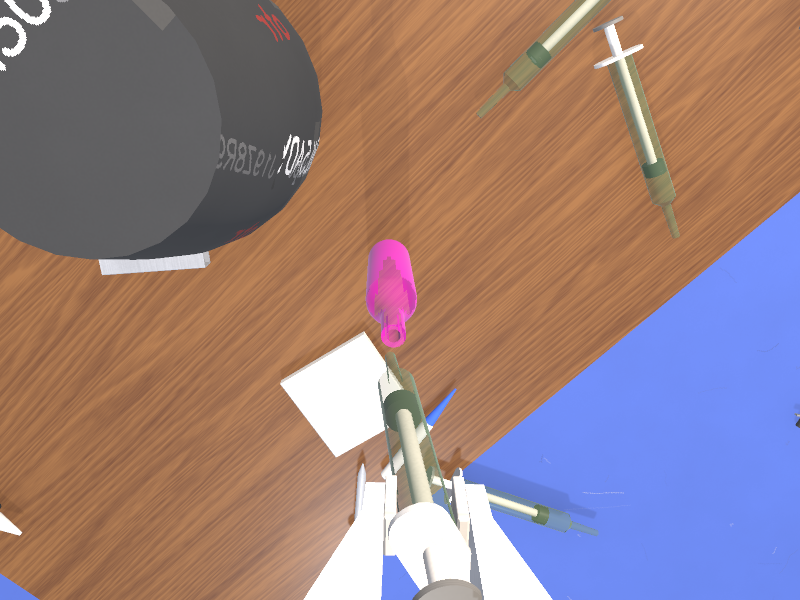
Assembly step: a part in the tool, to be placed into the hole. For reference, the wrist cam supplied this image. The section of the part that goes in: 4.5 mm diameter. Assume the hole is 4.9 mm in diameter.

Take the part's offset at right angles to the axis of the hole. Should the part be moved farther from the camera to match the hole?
No
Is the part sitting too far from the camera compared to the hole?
Yes
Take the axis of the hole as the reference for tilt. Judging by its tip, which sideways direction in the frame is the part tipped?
Left
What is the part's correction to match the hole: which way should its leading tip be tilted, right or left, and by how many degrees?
Right, 4 degrees
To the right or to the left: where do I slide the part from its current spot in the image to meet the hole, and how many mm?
To the right, 2 mm
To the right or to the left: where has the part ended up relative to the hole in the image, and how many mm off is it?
To the left, 2 mm
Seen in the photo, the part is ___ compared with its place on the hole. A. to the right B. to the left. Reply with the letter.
B
